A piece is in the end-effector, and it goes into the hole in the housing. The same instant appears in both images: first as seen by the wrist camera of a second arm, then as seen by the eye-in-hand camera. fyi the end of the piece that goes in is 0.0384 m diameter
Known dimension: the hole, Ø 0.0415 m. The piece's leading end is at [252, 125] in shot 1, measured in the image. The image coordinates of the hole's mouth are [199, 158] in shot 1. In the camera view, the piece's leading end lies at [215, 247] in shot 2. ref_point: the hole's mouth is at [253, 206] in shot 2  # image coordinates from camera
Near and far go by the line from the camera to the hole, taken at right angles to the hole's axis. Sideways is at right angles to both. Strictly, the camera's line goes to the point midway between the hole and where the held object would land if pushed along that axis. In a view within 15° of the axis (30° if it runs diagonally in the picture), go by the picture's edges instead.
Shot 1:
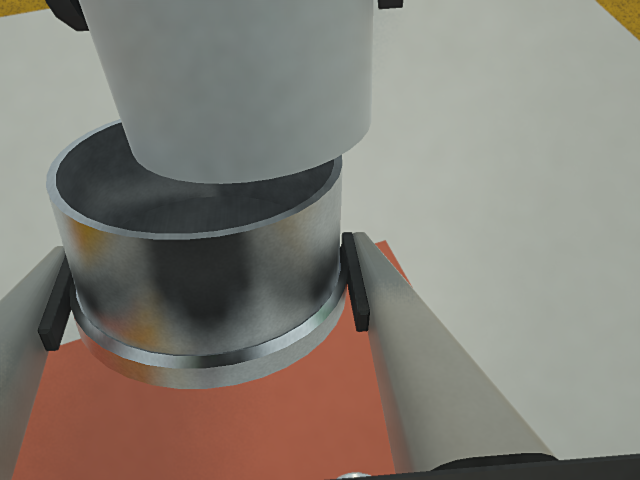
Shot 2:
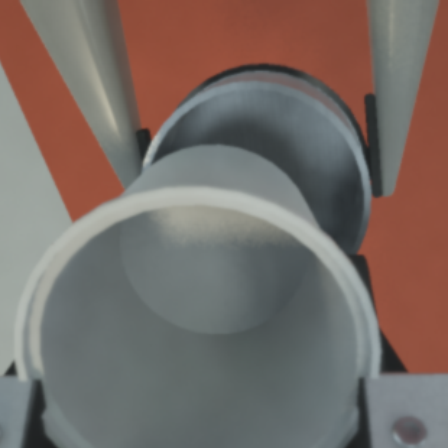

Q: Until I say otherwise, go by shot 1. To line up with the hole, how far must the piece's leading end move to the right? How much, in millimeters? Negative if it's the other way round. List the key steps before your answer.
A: Leading end at [252, 125], hole at [199, 158]
Gap along the axis ≈ 2.4 mm
Pushed straight in, it lands at [253, 138]
Its miss has a component of 55.1 px to the right
Scale that way ≈ 6.36 px/mm
Offset = 55.1 / 6.36 = 8.7 mm
Final answer: -8.7
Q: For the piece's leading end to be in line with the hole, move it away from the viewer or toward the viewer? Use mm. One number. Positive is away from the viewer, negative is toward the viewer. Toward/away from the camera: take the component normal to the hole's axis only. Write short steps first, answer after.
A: Shot 1: leading end at [252, 125], hole at [199, 158]
Shot 2: leading end at [215, 247], hole at [253, 206]
Let g be the gap along the axis, d the offset away from shot 1's camera, and s the offset to the right in shot 1
s ≈ 8.7 mm
In shot 1 it looks 4.5 mm out along the axis: 0.9 g + 0.44 d - 0.02 s = 4.5
In shot 2 it looks 9.7 mm out along the axis: 0.27 g + 0.83 d + 0.49 s = 9.7
Solving: g = 2.4 mm, d = 5.8 mm
Final answer: -5.8
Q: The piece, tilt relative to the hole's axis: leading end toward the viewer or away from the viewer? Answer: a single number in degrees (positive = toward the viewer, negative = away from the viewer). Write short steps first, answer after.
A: If it were straight, the piece would be seen about 66° from end-on
It's seen about 67° from end-on
Its back end leans 67 - 66 = 1° away from the viewer, so its leading end points toward the viewer
Final answer: 1
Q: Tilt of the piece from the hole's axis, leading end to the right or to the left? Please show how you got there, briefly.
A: Leading end at [252, 125]
10 mm back along its center line: [242, 63]
If it were straight, that would be at [248, 63]
The difference has a component of 6.0 px to the left
At about 6.62 px/mm, that's 6.0 / 6.62 = 0.9 mm
Its back end leans asin(0.9 / 10) = 5° that way, so its leading end points to the right
Final answer: Right
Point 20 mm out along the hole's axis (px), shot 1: [183, 24]
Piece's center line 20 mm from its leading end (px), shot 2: [210, 286]
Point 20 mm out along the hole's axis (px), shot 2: [243, 239]
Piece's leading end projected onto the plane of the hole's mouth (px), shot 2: [217, 243]
